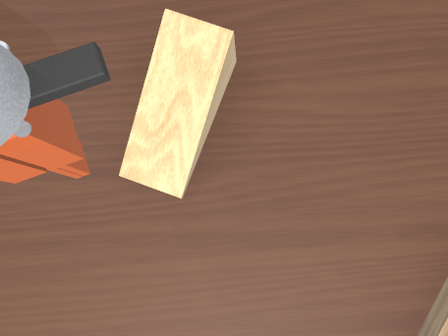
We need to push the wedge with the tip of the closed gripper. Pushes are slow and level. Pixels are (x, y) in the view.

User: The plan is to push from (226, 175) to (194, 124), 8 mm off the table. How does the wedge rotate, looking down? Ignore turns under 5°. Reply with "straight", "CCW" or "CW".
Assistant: CW
